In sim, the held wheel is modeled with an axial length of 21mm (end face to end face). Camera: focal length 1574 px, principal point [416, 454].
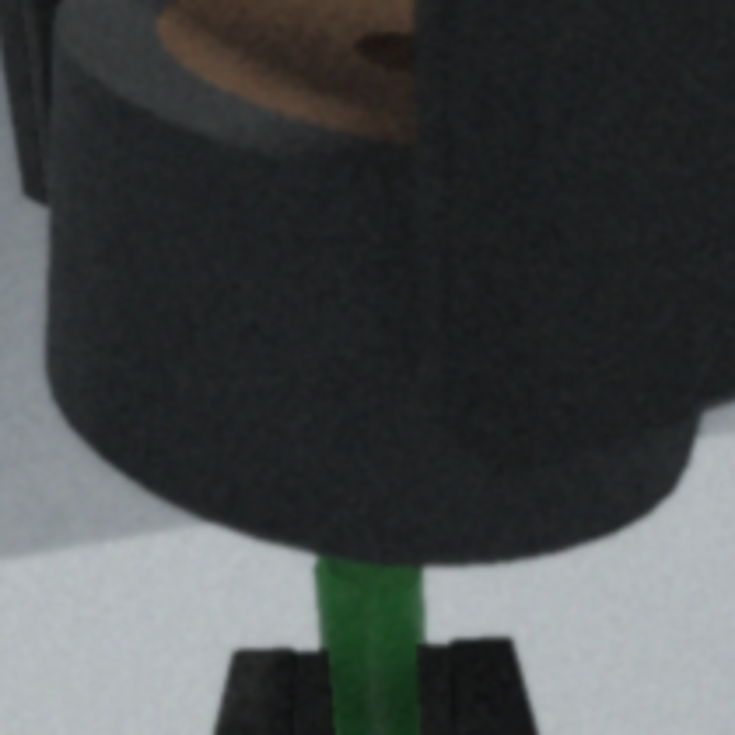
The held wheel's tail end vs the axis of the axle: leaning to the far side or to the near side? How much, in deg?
0 deg
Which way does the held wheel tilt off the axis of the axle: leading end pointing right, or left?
Left
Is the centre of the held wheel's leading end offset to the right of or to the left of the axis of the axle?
Right
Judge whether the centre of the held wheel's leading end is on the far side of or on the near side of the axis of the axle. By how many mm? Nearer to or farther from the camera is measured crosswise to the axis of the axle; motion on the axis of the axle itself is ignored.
2.4 mm to the near side
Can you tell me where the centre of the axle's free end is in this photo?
[367, 557]
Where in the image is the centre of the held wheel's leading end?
[373, 387]
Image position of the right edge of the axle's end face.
[412, 554]
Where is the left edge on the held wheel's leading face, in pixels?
[46, 353]
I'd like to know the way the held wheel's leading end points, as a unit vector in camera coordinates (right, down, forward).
[-0.15, 0.85, 0.51]
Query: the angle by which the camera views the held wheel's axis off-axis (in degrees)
62
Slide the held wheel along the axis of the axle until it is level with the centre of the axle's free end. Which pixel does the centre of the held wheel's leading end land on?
[384, 577]
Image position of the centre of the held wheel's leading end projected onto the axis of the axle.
[355, 369]
